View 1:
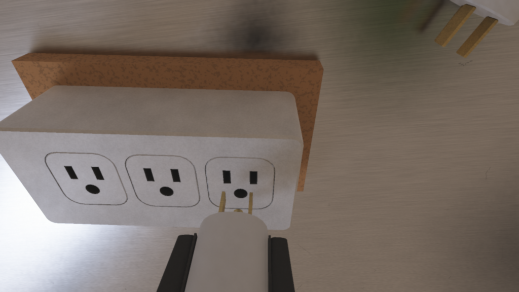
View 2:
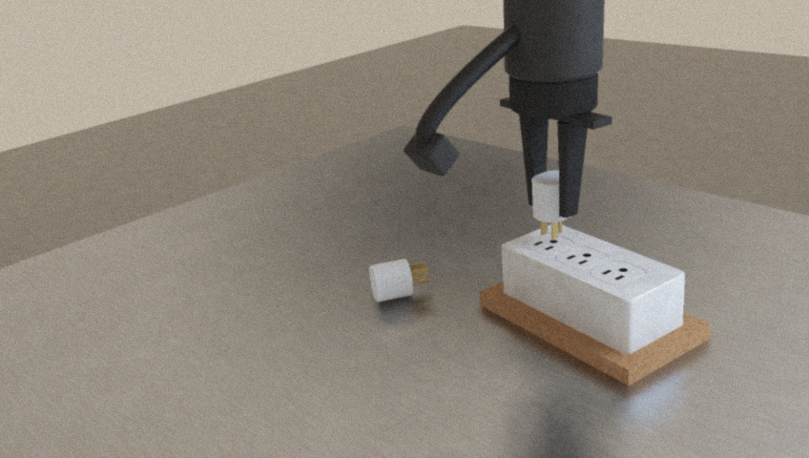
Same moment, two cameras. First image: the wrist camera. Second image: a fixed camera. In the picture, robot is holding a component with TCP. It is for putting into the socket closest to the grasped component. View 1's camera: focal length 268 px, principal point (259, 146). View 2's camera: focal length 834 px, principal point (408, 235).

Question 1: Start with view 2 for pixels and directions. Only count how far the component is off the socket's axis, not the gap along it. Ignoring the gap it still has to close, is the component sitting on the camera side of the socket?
No

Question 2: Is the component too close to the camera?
No.

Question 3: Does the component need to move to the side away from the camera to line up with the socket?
No

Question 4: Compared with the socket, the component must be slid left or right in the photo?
Left

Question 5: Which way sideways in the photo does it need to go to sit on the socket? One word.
left
